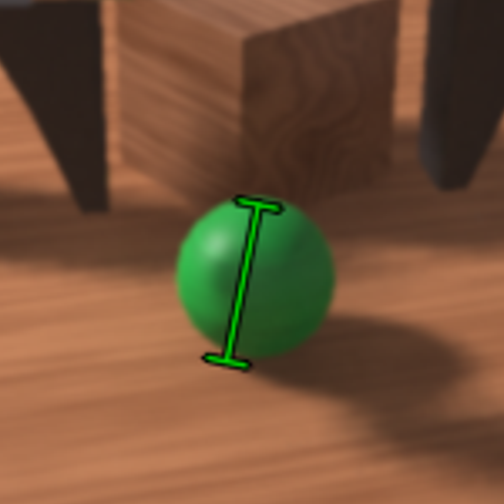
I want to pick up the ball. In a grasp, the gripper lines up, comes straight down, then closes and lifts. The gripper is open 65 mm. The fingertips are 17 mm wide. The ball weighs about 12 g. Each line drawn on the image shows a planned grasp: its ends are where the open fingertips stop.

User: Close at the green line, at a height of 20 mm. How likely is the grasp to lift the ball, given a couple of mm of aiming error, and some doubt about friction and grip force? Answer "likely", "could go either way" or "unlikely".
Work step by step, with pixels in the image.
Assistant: Open fingertips: (226, 361) and (258, 204)
Way in: clear.
The fingers overlap it by 14 mm from their tips.
Width at the pads: 33 mm
Once gripped, the pads press on it about 10° from head-on.
Weight: about 12 g
Center of mass: (256, 277), 2 mm horizontally from the middle of where it's gripped
The pads can hold that.
Answer: likely
